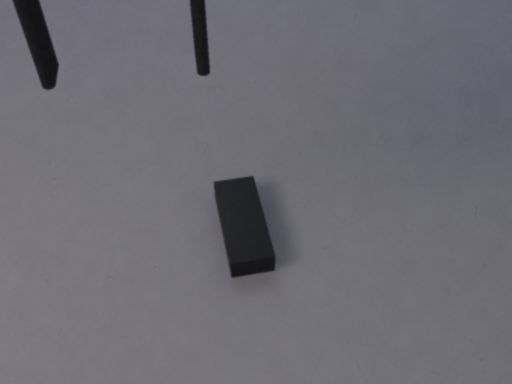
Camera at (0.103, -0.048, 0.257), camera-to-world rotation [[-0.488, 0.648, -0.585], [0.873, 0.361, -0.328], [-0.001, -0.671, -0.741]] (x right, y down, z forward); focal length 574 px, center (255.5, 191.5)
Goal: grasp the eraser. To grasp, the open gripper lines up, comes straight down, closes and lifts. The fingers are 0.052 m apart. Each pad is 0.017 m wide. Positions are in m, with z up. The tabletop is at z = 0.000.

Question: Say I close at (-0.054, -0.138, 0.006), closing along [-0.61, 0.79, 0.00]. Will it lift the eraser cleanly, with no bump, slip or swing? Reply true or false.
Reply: true
